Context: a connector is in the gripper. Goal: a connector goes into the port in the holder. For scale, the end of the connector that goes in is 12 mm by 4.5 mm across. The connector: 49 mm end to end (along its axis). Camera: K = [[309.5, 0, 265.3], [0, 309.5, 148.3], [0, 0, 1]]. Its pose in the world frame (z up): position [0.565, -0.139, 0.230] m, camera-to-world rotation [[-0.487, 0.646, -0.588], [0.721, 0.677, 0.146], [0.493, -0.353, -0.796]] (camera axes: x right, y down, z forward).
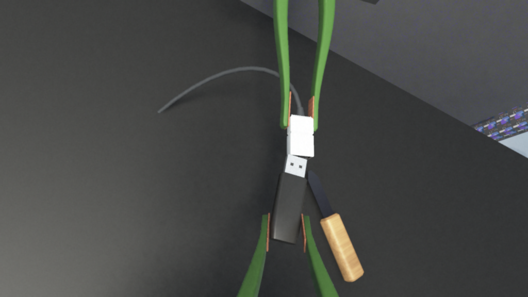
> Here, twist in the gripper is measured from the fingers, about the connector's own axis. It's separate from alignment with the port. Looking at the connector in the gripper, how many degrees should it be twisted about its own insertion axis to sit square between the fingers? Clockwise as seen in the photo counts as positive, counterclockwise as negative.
-17°
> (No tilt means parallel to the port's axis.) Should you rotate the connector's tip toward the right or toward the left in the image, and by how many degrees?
Toward the left, 9°
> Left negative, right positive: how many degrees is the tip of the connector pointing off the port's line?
9°
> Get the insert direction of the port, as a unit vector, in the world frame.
[-0.79, -0.60, 0.14]
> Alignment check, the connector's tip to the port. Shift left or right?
right
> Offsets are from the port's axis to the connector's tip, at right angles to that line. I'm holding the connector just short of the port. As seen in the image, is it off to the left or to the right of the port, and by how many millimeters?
To the left, 2.3 mm
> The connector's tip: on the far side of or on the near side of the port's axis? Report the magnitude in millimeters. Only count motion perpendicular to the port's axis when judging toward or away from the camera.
Can't tell exactly from this view: somewhere between 7.0 mm to the near side and 4.0 mm to the far side. A closer look or another angle would help.
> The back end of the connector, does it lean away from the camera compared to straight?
No
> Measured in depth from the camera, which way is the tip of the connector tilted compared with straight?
Away from the camera
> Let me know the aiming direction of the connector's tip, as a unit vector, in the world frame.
[-0.92, -0.40, 0.07]
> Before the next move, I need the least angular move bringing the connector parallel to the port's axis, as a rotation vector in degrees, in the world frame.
[-1, 5, 13]
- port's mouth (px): (300, 156)
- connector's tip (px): (296, 158)
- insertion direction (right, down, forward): [0.03, -0.96, 0.26]
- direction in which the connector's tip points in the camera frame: [0.19, -0.88, 0.43]
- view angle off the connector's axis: 65°
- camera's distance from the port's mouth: 18.8 cm
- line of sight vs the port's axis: 76°
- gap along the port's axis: 1.6 mm
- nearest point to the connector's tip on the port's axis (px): (300, 159)
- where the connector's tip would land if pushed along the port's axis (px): (296, 155)
